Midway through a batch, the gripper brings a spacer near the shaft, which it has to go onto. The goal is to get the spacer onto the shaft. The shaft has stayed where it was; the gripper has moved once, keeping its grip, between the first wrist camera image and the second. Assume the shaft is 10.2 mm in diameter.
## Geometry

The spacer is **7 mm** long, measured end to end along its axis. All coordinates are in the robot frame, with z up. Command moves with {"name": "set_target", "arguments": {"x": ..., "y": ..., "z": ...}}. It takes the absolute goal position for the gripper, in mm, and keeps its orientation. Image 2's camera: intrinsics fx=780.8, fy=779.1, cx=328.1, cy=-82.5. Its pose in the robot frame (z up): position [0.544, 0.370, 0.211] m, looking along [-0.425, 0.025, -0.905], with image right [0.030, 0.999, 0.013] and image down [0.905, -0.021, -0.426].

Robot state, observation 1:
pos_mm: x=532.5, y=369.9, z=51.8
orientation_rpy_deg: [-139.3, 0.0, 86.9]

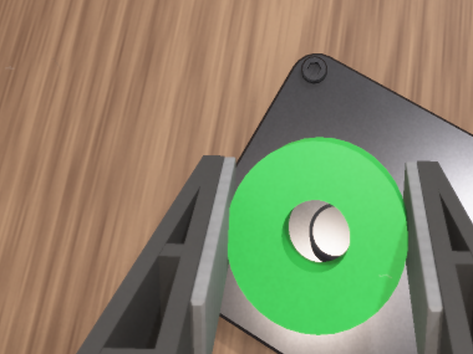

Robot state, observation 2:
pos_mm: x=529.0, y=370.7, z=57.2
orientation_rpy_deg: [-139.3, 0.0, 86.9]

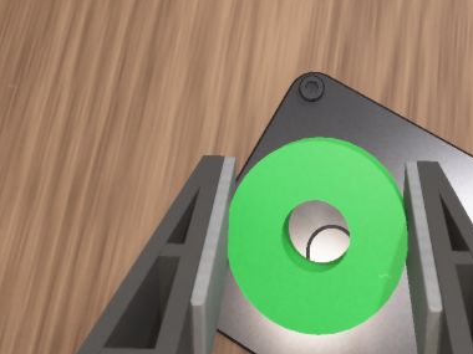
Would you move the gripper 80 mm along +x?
{"name": "set_target", "arguments": {"x": 609.0, "y": 370.7, "z": 57.2}}
